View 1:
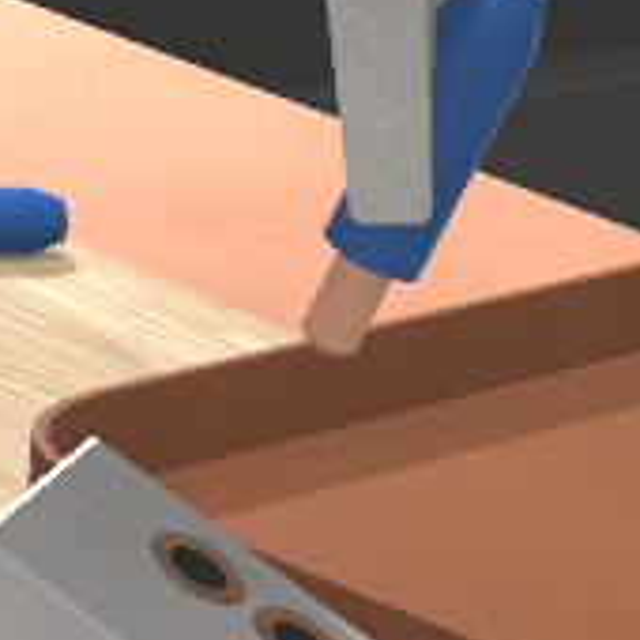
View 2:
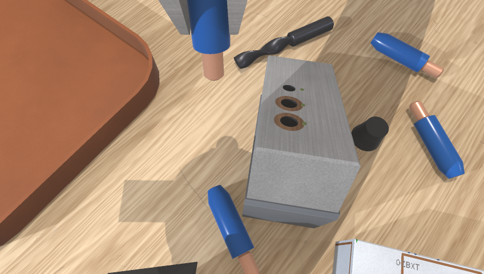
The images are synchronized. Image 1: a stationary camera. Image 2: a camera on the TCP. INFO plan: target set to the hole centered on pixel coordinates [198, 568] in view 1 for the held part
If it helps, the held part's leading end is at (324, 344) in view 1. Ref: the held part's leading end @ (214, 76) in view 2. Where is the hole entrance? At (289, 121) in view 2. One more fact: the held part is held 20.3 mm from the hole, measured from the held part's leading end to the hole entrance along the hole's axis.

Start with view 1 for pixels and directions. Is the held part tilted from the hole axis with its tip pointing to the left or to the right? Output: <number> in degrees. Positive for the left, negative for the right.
-6
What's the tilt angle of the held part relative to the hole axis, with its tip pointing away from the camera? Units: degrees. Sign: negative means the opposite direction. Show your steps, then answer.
If it were straight, the held part would be seen about 67° from end-on
It's seen about 72° from end-on
Its rear end leans 72 - 67 = 5° further from the camera, so its tip points nearer to the camera
Answer: -5
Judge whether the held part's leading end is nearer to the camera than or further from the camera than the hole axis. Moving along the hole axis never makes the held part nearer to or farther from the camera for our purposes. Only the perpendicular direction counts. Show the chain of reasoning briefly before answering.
View 1: tip at (324, 344), hole at (198, 568)
View 2: tip at (214, 76), hole at (289, 121)
Let g be the gap along the axis, d the offset away from view 1's camera, and s the offset to the right in view 1
s ≈ -2.8 mm
In view 1 it looks 33.7 mm out along the axis: 0.9 g + 0.44 d = 33.7
In view 2 it looks -33.5 mm across the axis (right is positive): -0.97 d - 0.22 s = -33.5
Solving: g = 20.2 mm, d = 35.2 mm
Answer: Further
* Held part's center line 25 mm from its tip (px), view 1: (408, 181)
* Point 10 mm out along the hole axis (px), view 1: (239, 509)
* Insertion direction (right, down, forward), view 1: [-0.50, 0.74, 0.44]
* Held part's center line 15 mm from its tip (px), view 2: (211, 42)
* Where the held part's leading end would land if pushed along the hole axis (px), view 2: (212, 117)
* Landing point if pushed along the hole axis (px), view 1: (245, 461)
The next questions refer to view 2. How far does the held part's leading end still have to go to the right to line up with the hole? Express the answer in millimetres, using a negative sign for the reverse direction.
+34.8
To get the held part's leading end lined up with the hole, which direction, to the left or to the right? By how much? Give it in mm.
Right, 34.8 mm
